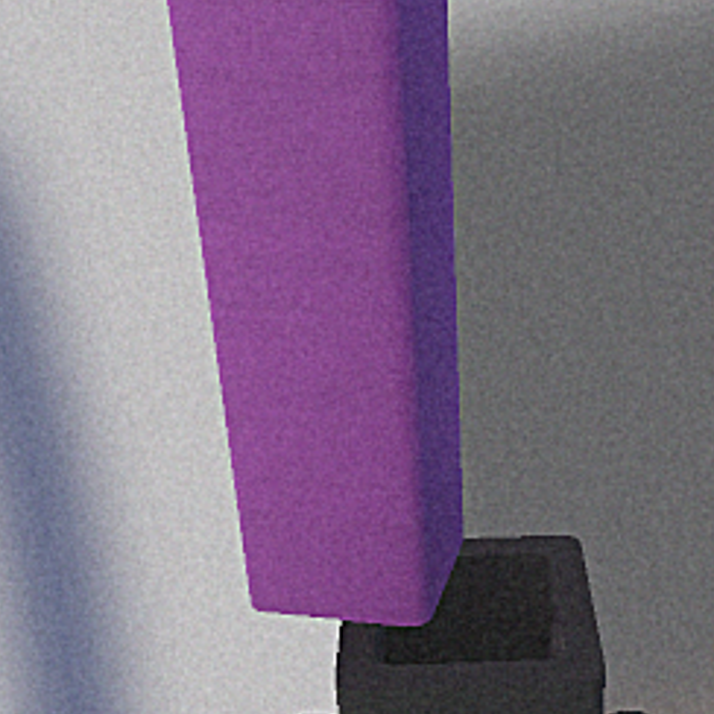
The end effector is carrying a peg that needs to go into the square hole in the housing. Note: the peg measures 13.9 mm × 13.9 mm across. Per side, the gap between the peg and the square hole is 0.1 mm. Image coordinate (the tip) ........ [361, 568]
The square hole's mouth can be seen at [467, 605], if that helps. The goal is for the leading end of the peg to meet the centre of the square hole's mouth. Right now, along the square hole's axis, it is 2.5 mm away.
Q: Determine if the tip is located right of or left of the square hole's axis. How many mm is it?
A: left, 8.1 mm
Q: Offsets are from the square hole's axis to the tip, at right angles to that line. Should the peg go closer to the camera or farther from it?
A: Closer
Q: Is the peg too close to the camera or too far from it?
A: Too far
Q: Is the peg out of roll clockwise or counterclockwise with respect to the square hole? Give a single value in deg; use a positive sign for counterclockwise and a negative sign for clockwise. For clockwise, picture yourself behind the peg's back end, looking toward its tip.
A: -13
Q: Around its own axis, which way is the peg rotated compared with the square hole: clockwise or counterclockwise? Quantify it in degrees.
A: clockwise, 13°
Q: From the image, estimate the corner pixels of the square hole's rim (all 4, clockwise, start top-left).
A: [379, 558], [550, 552], [567, 658], [372, 666]
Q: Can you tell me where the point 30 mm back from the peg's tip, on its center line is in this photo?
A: [330, 182]
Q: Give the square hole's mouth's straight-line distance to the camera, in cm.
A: 9.3 cm
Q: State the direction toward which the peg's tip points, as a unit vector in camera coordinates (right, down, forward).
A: [0.01, 0.87, 0.50]
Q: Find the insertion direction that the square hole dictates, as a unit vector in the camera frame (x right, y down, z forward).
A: [0.01, 0.86, 0.52]
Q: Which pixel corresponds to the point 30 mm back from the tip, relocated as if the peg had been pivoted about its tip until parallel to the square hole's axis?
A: [329, 184]
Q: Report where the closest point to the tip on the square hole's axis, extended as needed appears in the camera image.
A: [466, 578]
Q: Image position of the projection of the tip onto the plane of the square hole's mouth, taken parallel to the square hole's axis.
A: [363, 594]
